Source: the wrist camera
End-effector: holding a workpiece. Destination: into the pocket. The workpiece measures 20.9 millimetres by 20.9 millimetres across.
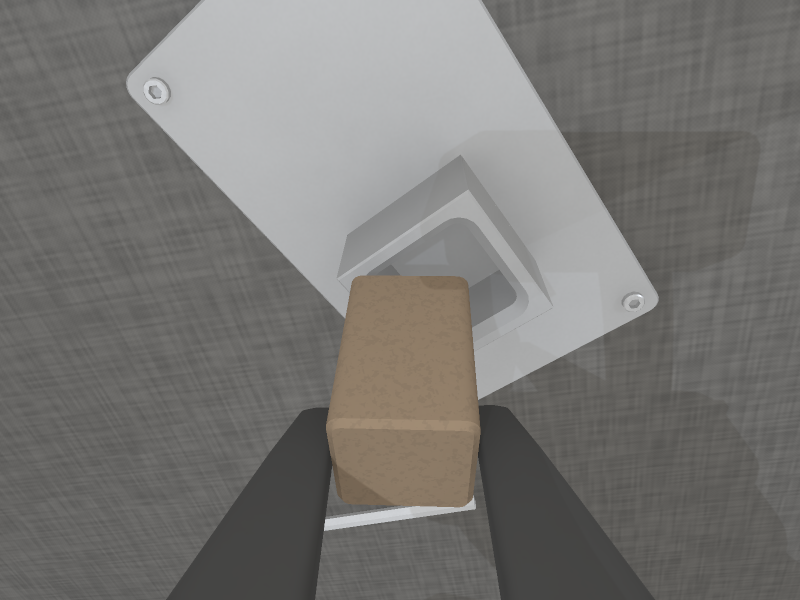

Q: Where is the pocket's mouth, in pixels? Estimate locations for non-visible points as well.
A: (446, 294)

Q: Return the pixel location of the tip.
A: (410, 316)

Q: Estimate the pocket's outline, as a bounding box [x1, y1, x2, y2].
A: [368, 222, 523, 356]

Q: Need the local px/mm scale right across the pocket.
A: 5.2

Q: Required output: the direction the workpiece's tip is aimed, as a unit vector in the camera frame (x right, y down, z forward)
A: [0.04, -0.64, 0.77]

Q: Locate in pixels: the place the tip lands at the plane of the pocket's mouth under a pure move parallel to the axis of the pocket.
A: (410, 304)

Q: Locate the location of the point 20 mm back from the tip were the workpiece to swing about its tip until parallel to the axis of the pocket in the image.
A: (408, 386)

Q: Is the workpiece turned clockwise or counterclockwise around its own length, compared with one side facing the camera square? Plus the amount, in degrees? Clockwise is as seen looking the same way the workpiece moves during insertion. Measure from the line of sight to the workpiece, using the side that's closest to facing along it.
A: 2 degrees counterclockwise

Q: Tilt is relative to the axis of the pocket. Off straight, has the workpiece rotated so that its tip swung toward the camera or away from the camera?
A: Toward the camera

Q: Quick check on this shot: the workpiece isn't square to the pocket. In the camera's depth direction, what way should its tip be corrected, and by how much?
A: Away from the camera, 8°

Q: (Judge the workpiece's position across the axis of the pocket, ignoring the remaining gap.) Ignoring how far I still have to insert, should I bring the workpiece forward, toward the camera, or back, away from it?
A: I should bring it forward.

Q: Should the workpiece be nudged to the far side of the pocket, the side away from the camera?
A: No

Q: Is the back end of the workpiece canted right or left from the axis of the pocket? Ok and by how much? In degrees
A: 1 degree left

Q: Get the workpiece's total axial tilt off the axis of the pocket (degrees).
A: 8
